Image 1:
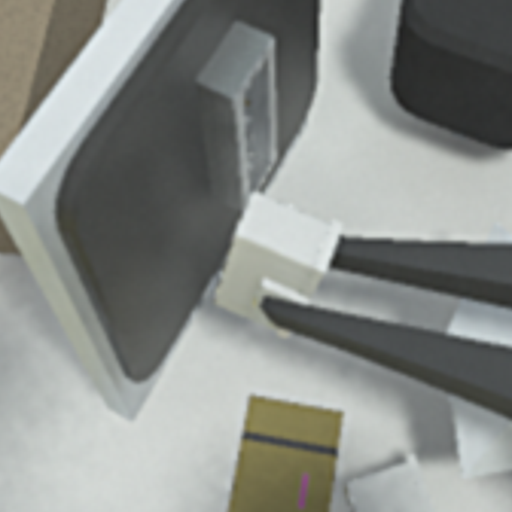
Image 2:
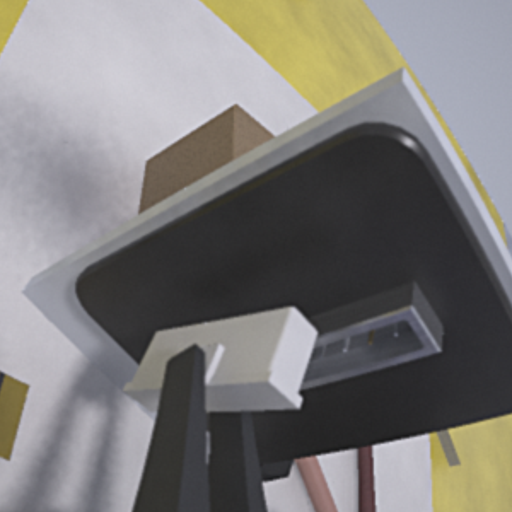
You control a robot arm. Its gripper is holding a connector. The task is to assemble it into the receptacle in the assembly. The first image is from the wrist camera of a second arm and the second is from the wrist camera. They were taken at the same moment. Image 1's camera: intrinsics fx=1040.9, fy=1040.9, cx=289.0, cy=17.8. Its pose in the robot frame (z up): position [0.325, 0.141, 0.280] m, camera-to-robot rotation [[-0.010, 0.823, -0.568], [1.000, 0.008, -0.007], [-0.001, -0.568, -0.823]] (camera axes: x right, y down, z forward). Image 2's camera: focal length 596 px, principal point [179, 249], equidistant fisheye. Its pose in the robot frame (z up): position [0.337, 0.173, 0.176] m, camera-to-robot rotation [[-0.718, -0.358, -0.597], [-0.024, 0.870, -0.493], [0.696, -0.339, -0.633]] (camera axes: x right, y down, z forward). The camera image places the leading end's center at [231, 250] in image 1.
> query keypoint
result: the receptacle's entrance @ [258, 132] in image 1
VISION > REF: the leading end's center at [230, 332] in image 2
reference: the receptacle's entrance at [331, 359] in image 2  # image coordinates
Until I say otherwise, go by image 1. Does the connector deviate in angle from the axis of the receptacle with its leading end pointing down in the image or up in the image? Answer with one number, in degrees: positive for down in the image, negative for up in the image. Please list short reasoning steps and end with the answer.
Leading end at [231, 250]
10 mm back along its center line: [282, 273]
If it were straight, that would be at [280, 275]
The difference has a component of 2.8 px up in the image
At about 5.73 px/mm, that's 2.8 / 5.73 = 0.5 mm
Its back end leans asin(0.5 / 10) = 3° that way, so its leading end points down in the image
Final answer: 3
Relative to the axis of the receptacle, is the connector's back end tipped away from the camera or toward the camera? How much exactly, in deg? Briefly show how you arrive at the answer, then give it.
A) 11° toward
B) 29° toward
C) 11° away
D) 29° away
If it were straight, the connector would be seen about 77° from end-on
It's seen about 88° from end-on
Its back end leans 88 - 77 = 11° away from the camera, so its leading end points toward the camera
Final answer: C
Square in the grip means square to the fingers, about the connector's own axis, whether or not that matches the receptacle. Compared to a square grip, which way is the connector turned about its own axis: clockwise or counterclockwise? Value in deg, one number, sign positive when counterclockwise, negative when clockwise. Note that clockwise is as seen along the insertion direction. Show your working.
Across its leading end, its midline runs from [222, 271] to [240, 230]
Square in the fingers, that would run from [222, 271] to [240, 230]
So it's rolled about 0°
Final answer: 0
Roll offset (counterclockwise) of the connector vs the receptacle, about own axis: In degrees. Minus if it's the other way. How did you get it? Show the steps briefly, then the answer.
Across its leading end, its midline runs from [222, 271] to [240, 230]
Matched to the receptacle, that would run from [222, 272] to [240, 230]
So it's rolled about 1° clockwise
Final answer: -1
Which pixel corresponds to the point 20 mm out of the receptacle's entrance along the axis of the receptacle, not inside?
[359, 180]
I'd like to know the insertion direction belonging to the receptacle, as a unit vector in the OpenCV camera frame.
[-0.88, -0.38, 0.27]
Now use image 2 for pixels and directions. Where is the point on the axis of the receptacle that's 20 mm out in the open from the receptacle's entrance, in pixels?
[311, 438]
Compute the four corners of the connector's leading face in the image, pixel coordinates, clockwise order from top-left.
[155, 331], [293, 305], [319, 332], [180, 352]
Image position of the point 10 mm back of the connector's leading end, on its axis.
[212, 373]
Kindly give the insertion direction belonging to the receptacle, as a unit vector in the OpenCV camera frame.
[0.35, -0.61, 0.71]
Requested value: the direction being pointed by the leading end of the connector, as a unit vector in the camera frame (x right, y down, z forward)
[0.38, -0.74, 0.56]
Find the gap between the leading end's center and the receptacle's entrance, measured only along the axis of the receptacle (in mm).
3.6
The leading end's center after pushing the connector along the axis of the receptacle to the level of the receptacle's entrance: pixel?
[235, 319]
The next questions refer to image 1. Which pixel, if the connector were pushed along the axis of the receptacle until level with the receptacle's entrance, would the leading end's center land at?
[214, 242]
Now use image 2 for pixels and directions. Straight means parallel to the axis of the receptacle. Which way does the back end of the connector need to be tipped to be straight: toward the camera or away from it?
The back end needs to be tipped toward the camera.
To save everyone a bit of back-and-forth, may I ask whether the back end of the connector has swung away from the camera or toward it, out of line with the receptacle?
Away
